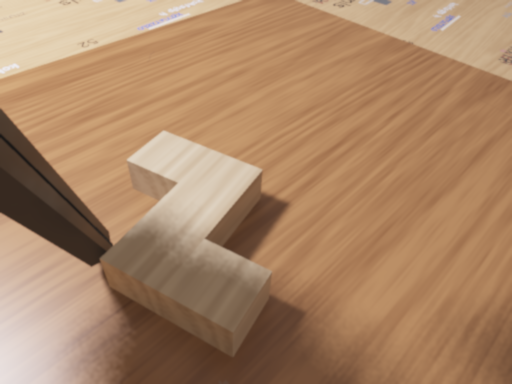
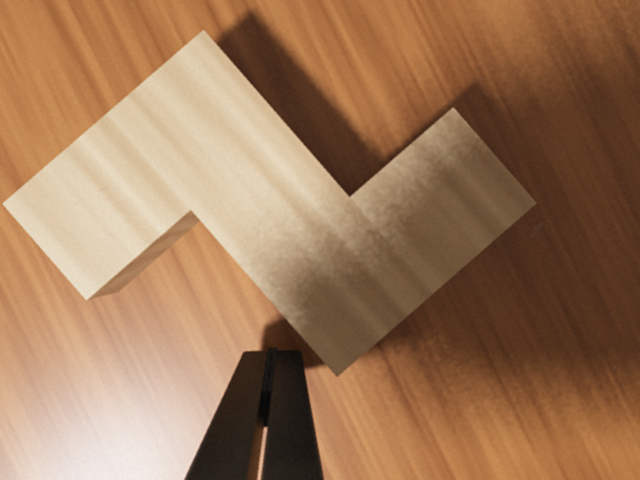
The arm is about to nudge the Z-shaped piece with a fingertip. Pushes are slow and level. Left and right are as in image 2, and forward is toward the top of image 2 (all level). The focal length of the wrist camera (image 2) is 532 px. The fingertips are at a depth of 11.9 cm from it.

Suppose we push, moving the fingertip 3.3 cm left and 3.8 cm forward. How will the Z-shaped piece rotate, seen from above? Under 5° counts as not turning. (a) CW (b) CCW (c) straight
a

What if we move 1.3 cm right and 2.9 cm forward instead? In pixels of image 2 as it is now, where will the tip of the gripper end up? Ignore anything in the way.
(331, 234)
